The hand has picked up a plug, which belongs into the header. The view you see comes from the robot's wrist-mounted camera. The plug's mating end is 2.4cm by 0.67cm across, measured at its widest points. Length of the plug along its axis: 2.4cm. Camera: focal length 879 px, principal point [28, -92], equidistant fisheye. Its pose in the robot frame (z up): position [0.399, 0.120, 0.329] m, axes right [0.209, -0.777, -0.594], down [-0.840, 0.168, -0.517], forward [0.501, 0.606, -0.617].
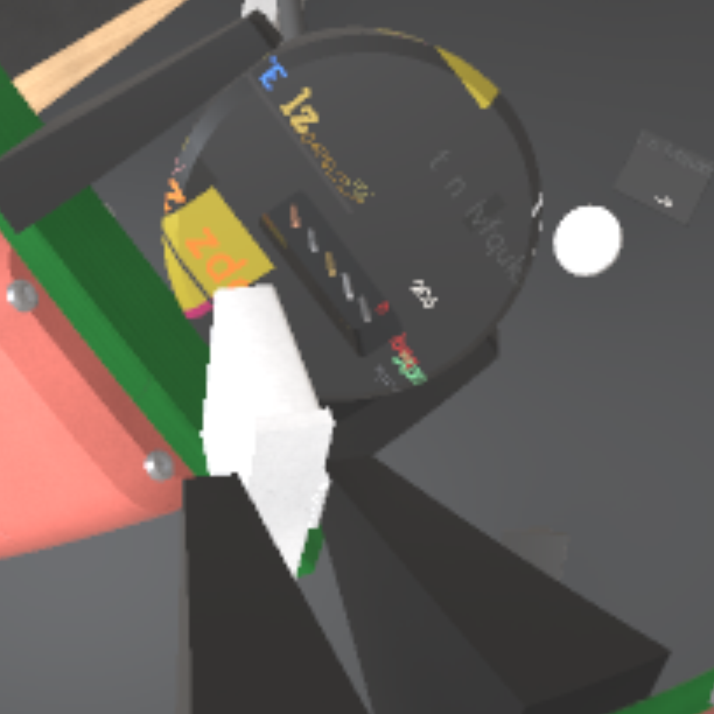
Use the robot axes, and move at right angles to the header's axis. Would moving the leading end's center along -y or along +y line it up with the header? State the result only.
-y

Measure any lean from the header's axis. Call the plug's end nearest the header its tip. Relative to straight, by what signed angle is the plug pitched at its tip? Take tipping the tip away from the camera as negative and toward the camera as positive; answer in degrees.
+17°

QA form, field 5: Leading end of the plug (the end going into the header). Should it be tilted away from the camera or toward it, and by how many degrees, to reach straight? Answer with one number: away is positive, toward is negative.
17°

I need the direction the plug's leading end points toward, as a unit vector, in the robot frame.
[0.66, 0.55, -0.51]

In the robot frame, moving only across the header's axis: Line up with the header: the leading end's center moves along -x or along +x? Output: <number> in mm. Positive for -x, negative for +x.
-7.6

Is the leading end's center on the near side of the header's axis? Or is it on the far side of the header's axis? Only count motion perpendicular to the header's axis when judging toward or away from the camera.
far side

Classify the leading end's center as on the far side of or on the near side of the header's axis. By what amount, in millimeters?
6.4 mm to the far side

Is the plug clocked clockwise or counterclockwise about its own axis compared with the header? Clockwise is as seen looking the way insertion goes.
clockwise

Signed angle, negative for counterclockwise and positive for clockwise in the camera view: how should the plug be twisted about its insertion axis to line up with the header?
-38°

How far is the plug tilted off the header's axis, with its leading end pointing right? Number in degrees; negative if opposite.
-12

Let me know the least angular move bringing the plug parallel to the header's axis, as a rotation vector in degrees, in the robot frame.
[-13, 16, 0]

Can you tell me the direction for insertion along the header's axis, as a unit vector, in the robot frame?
[0.48, 0.39, -0.78]
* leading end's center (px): [236, 365]
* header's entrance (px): [333, 277]
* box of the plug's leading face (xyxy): [200, 282, 274, 436]
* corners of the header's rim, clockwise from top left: [255, 221], [301, 187], [407, 328], [361, 360]
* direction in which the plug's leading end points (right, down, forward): [0.02, -0.20, 0.98]
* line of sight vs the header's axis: 20 degrees
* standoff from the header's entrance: 11.0 mm
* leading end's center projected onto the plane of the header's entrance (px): [239, 329]
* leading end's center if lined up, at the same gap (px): [339, 308]
